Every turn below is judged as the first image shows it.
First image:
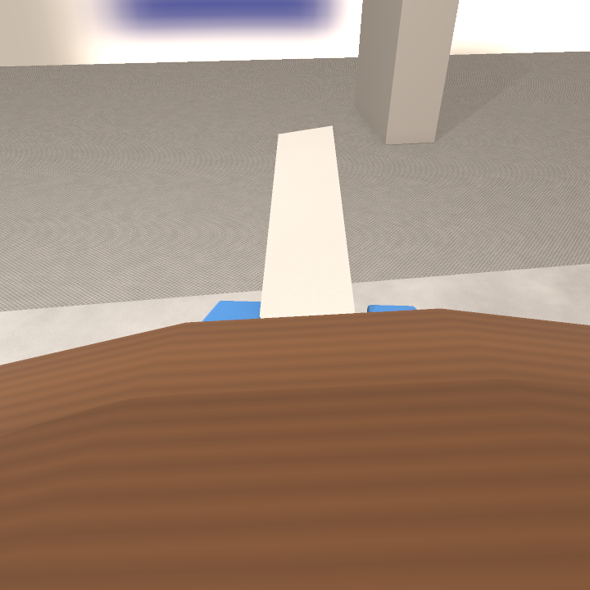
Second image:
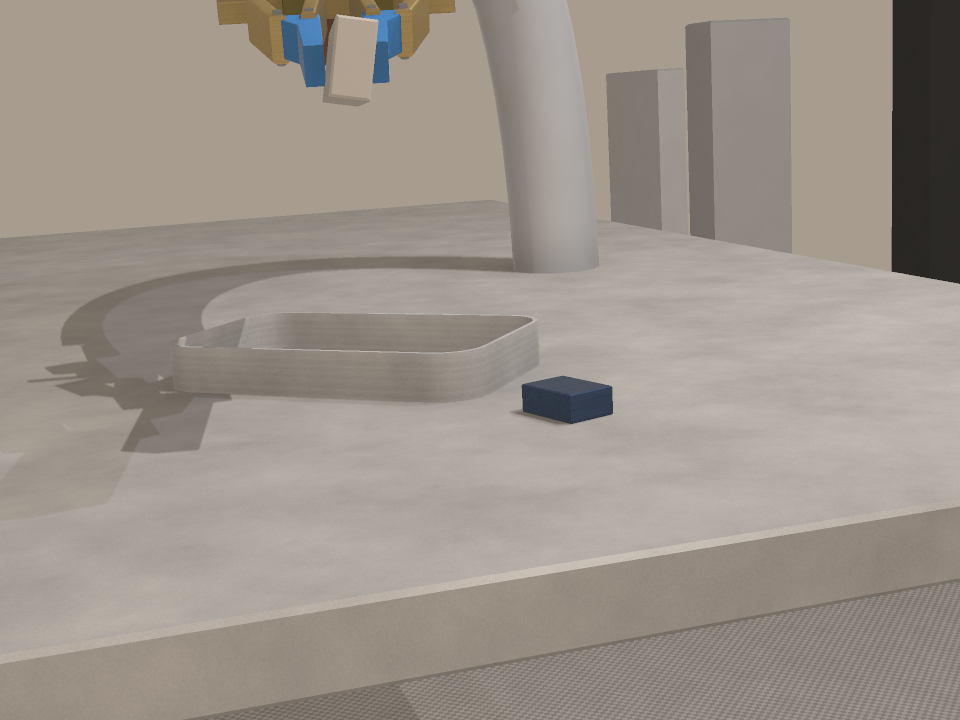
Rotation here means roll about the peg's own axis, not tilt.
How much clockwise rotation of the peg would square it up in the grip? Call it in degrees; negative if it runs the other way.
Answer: 10

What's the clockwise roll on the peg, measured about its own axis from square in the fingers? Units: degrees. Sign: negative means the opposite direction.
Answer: -10
